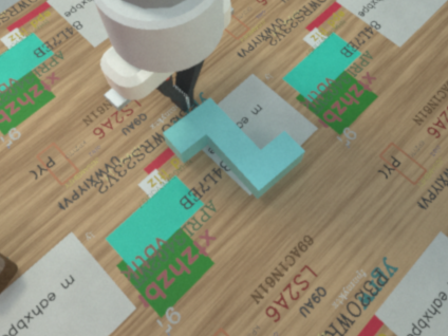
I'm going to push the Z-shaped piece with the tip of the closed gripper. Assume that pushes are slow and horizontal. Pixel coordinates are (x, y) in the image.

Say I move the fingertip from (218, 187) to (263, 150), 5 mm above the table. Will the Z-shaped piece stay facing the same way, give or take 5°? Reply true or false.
false
